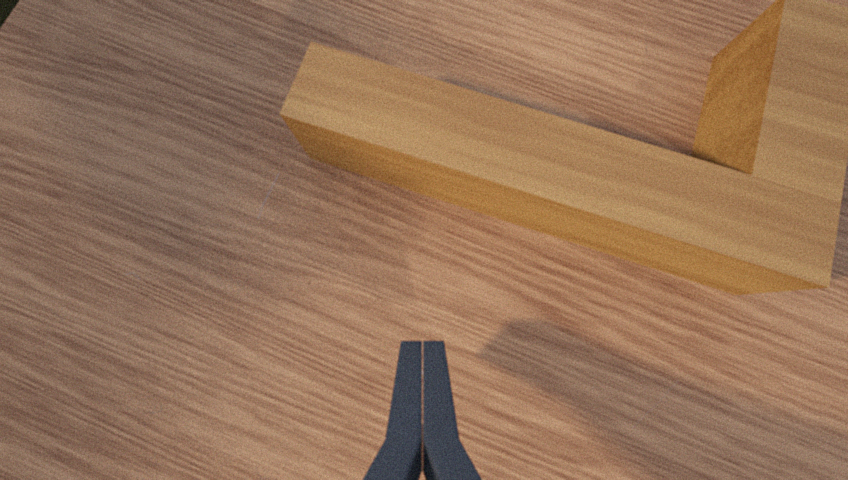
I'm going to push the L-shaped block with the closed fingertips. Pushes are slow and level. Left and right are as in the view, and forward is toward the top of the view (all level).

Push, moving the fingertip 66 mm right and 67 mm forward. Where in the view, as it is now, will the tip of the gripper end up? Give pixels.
[632, 137]

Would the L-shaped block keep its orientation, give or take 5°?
Yes
